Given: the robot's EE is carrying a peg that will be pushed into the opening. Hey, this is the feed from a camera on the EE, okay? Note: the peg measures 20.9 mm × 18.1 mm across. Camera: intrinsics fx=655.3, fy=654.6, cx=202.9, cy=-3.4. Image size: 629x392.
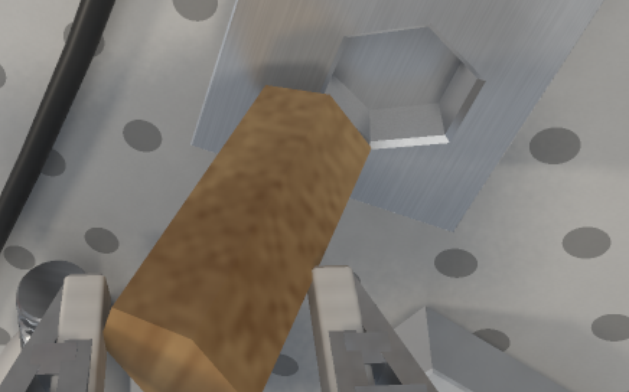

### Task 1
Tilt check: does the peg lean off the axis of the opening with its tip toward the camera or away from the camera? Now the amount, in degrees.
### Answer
5° toward
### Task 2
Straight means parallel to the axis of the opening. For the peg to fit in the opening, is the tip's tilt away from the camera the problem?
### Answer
No
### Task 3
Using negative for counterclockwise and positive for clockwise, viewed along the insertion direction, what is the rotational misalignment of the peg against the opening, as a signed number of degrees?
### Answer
+4°
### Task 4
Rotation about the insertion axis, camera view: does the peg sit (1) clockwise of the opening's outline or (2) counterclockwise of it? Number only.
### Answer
1
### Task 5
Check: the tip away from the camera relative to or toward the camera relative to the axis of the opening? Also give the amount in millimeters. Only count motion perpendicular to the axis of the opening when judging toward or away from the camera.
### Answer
3 mm away
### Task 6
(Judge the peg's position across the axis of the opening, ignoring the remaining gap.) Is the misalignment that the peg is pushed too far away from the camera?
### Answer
Yes
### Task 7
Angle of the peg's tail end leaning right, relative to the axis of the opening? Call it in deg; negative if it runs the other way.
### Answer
-18
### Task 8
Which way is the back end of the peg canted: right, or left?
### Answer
It's canted left.
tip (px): (305,135)
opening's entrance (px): (398,90)
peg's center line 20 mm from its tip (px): (250,233)
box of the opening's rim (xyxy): [326, 31, 474, 144]
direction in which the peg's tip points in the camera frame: [0.48, -0.50, 0.72]
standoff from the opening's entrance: 9 mm
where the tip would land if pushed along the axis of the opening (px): (308,103)
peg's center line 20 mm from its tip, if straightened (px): (296,234)
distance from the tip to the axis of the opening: 15 mm
